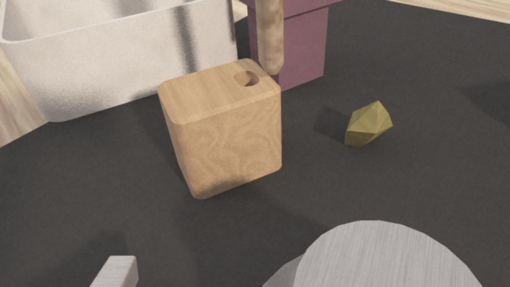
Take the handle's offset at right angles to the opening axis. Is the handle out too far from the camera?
No
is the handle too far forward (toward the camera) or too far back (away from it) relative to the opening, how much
too far forward, 2 mm
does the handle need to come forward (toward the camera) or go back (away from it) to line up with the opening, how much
back, 2 mm
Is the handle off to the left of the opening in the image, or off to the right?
It's off to the right.
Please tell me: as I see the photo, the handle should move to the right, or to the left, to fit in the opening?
To the left
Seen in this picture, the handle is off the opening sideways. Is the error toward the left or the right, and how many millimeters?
Toward the right, 10 mm
